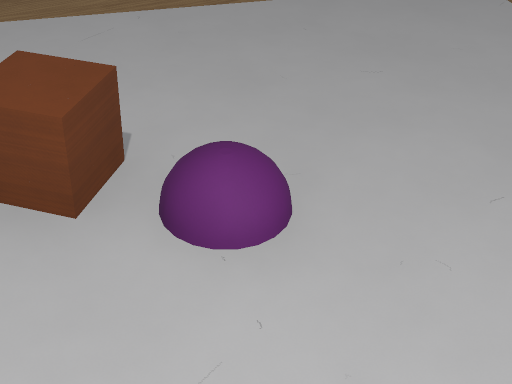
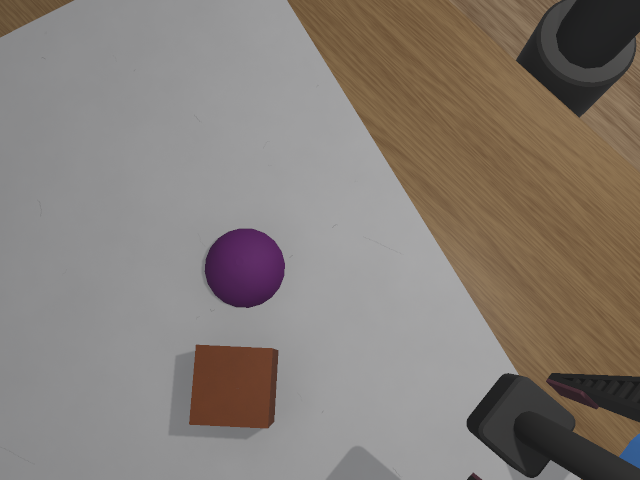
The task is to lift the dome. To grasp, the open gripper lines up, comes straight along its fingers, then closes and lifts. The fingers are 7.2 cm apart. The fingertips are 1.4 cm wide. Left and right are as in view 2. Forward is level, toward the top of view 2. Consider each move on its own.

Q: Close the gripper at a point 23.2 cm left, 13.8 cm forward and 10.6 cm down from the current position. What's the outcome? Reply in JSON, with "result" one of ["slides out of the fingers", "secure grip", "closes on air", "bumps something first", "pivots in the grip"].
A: {"result": "closes on air"}

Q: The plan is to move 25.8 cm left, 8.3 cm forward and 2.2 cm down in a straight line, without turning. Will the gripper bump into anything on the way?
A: No

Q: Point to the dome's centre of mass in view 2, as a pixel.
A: [243, 265]

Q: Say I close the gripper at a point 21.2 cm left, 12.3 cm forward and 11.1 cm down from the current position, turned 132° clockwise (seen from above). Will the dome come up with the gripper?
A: No

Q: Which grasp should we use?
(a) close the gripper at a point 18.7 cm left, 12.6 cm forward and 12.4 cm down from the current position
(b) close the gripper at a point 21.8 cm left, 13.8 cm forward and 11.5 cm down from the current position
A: (a)

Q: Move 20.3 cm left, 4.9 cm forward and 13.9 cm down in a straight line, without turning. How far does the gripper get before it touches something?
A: About 15.8 cm

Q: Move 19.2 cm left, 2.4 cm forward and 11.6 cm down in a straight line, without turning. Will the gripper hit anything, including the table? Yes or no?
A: Yes

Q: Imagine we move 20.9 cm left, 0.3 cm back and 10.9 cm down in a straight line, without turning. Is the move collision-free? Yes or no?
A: No
